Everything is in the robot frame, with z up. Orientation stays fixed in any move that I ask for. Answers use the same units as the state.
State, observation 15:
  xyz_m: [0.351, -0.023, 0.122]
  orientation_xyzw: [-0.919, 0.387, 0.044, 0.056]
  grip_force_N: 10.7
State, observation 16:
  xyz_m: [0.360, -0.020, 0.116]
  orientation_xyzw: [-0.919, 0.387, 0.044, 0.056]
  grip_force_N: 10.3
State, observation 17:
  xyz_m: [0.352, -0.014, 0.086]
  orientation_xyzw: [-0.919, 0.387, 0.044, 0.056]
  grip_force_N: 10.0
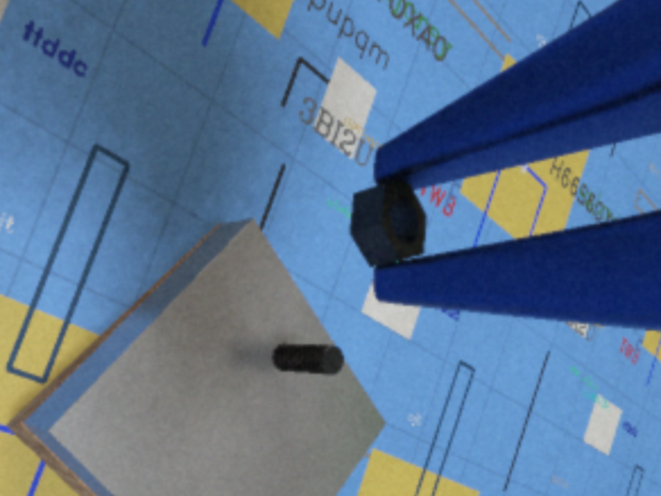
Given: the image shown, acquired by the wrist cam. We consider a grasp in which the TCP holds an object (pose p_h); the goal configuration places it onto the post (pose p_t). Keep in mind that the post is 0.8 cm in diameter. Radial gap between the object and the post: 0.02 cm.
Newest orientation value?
[-0.919, 0.387, 0.044, 0.056]

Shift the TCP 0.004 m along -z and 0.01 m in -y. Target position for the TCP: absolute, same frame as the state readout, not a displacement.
[0.352, -0.024, 0.082]
